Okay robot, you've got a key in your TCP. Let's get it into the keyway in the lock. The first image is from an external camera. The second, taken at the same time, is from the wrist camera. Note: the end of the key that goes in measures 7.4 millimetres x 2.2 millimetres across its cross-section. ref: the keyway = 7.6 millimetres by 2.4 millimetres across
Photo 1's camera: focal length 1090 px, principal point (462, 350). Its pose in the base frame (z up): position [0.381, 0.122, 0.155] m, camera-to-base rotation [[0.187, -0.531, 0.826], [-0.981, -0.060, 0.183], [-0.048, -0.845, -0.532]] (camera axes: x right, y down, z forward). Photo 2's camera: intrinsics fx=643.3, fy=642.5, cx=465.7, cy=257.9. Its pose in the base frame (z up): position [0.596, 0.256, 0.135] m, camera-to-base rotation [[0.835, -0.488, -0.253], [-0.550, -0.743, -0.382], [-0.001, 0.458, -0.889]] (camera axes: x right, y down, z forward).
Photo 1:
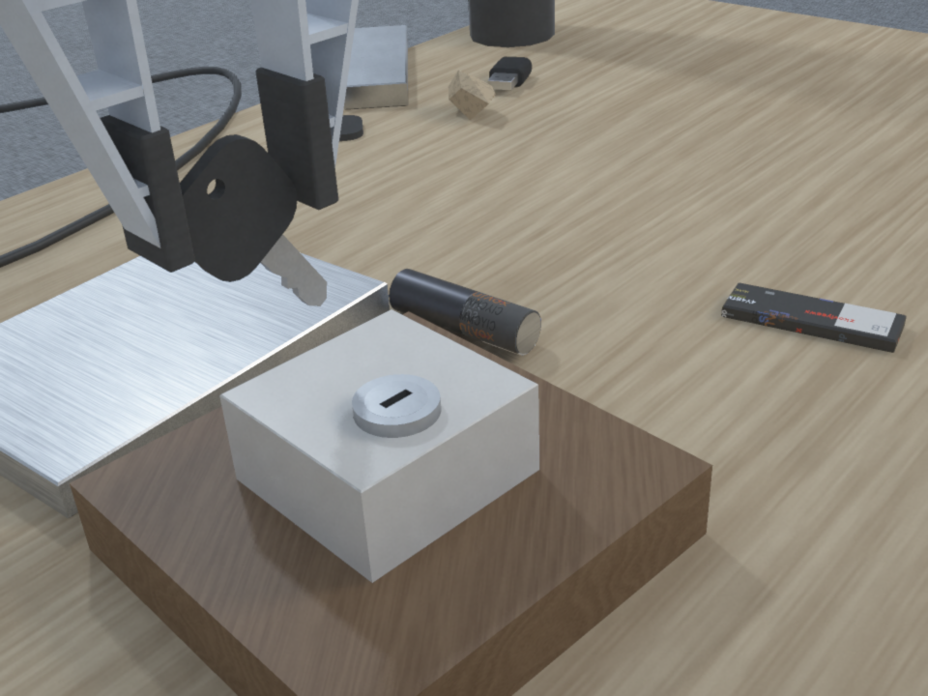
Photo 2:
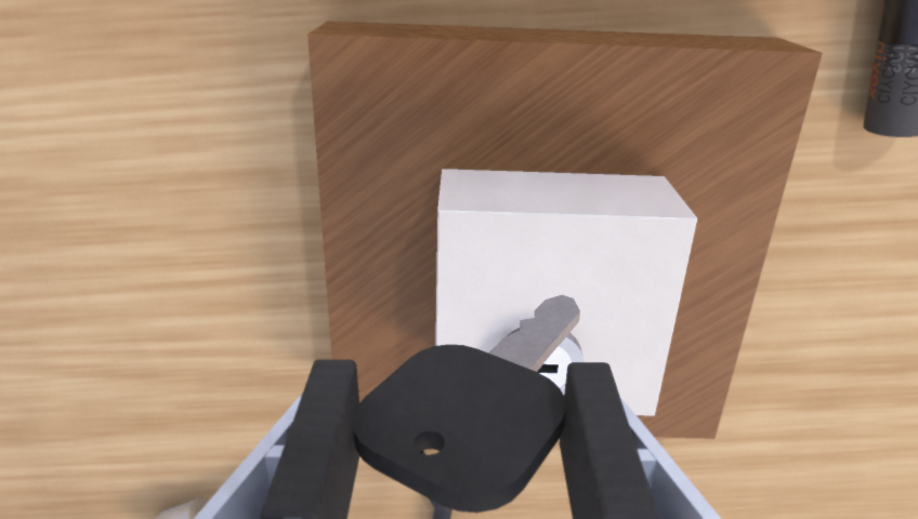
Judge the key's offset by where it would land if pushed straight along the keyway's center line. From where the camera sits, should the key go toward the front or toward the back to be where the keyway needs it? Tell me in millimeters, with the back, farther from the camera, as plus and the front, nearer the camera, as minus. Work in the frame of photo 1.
-20.9 mm

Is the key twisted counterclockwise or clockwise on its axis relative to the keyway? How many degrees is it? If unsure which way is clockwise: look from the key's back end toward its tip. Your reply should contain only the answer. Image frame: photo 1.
1° counterclockwise

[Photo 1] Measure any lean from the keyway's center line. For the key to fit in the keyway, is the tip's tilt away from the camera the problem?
Yes

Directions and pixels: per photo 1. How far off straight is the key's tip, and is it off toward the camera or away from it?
23°, away from the camera

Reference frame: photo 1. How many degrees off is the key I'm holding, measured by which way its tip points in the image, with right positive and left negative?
24°

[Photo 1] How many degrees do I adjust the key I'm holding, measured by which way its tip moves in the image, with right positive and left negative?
-24°
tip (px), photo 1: (320, 300)
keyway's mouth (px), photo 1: (396, 398)
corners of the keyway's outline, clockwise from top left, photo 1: (378, 404), (405, 389), (413, 393), (386, 408)
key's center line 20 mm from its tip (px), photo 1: (272, 250)
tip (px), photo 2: (567, 301)
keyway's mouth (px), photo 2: (540, 368)
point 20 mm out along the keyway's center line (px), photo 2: (551, 434)
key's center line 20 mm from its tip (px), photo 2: (511, 362)
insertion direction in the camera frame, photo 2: [0.00, -0.46, 0.89]
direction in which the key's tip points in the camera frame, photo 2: [0.54, -0.41, 0.74]
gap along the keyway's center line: 13.9 mm
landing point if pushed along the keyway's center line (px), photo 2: (557, 264)
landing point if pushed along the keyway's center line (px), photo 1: (327, 354)

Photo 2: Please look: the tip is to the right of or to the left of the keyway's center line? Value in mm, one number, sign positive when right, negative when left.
7.6

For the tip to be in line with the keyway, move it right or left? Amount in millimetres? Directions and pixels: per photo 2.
7.6 mm left

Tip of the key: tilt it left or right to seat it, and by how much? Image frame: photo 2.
Left by 32°
